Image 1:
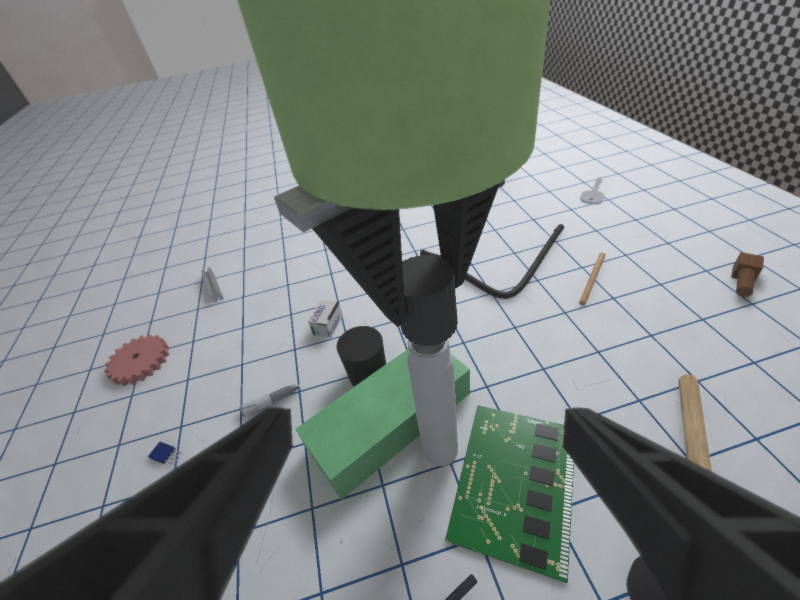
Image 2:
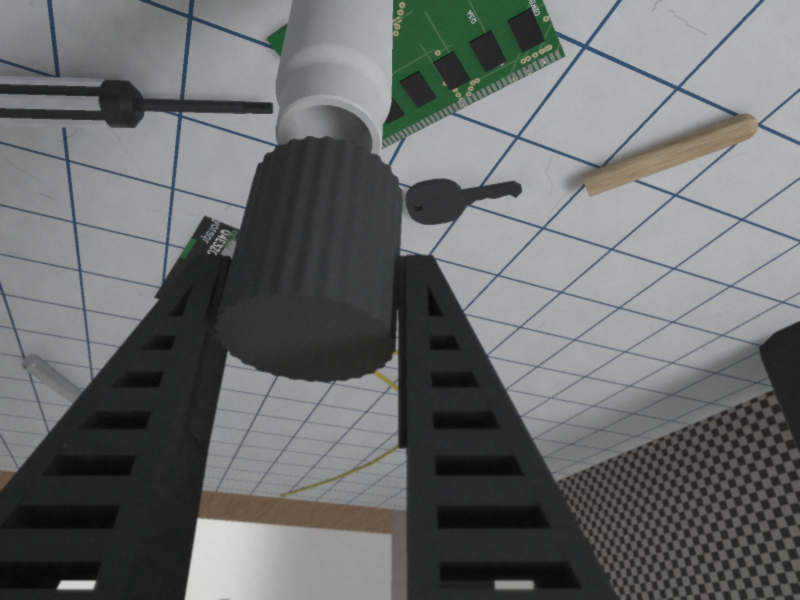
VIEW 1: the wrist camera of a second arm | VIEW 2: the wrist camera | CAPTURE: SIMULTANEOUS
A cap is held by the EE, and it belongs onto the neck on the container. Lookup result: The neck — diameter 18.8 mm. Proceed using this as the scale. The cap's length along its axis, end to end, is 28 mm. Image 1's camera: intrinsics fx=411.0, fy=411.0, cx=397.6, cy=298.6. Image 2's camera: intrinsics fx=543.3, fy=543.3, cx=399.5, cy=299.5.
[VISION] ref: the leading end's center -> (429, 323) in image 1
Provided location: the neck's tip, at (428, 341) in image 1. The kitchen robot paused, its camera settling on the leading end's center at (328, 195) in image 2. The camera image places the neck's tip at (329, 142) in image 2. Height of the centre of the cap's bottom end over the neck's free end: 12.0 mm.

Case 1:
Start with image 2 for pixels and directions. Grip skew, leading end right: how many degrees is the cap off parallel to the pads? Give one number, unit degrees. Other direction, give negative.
2.1
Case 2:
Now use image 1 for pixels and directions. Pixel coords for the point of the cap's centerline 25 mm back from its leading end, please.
(422, 281)
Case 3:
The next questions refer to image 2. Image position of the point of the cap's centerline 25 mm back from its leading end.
(309, 323)
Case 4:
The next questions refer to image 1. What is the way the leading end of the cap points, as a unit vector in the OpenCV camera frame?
[0.15, 0.71, 0.69]
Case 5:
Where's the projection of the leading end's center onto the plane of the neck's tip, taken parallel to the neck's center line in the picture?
(430, 341)
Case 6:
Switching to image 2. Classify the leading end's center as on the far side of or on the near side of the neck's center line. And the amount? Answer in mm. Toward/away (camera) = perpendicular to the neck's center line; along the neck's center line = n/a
Far side, 1.0 mm
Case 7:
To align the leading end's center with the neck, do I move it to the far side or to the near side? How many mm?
Near side, 1.0 mm
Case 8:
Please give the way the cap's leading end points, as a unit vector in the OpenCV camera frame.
[0.04, -0.83, 0.56]
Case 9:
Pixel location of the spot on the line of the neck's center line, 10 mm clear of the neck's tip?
(324, 182)
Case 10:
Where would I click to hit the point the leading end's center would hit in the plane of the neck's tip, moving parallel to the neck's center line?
(333, 147)
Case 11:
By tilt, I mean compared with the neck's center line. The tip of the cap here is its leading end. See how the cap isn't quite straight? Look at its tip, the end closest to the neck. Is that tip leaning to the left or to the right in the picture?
Right
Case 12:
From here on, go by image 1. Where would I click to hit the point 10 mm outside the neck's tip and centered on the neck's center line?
(426, 326)
